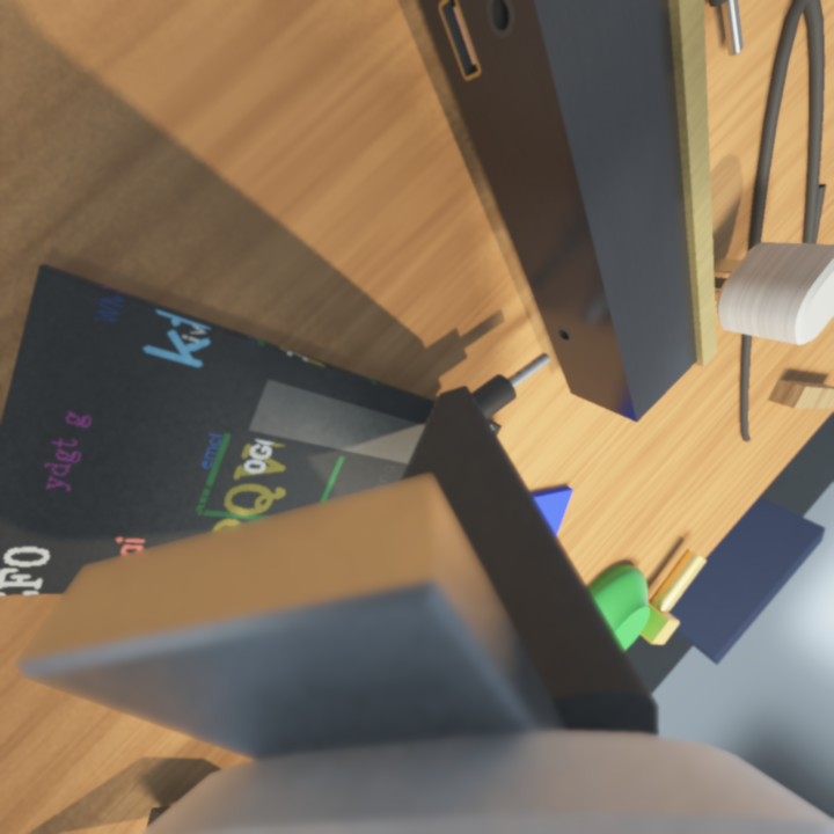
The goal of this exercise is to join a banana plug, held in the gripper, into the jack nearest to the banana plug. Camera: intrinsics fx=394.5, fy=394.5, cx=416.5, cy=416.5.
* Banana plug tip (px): [546, 356]
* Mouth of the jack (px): [563, 334]
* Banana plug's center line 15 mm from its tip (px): [512, 381]
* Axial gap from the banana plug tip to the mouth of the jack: 9.1 mm
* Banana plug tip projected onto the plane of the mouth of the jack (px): [565, 338]
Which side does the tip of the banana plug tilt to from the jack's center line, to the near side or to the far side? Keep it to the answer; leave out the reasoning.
Far side
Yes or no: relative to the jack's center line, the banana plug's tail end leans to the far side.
No
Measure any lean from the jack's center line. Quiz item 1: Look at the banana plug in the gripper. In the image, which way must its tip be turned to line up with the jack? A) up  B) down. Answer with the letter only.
A
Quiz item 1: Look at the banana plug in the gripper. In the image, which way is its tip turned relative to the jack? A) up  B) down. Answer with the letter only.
B
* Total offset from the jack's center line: 1.6 mm
